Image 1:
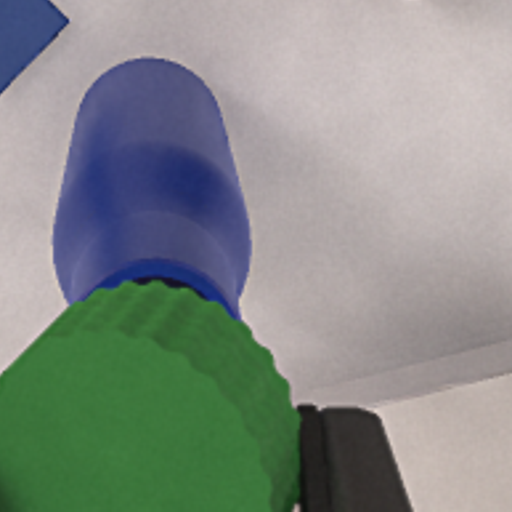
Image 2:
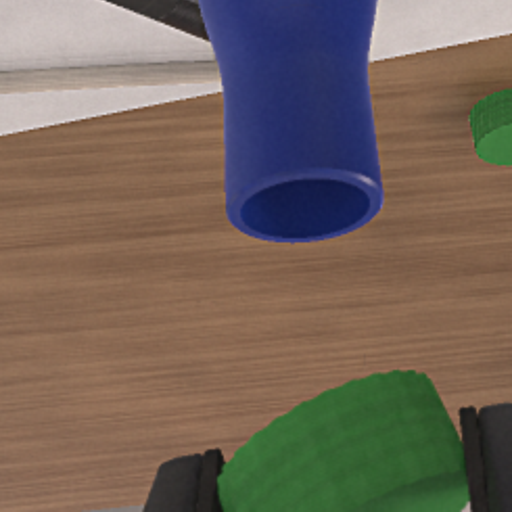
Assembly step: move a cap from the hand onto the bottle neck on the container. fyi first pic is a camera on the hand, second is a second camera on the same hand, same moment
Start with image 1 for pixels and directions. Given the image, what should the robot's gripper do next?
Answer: Swing the cap's tail end 19 degrees right, pivoting on its leading end. Shift the cap 3.7 mm farther from the camera. Then push it straight on.
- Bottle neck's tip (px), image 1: (154, 353)
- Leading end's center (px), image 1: (159, 432)
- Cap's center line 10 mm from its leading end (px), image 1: (123, 486)
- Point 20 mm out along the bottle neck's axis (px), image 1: (156, 437)
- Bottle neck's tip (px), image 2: (305, 209)
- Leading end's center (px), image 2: (328, 437)
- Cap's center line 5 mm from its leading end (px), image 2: (345, 480)
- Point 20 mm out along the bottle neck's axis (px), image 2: (317, 366)
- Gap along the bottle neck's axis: 26.9 mm
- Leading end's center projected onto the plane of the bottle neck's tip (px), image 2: (310, 221)
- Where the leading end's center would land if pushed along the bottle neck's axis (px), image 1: (155, 320)

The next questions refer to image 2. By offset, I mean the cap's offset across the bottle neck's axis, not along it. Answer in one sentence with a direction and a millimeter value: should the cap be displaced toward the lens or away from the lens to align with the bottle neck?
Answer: It should be displaced 3.6 mm toward the lens.

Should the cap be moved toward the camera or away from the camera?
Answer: toward the camera
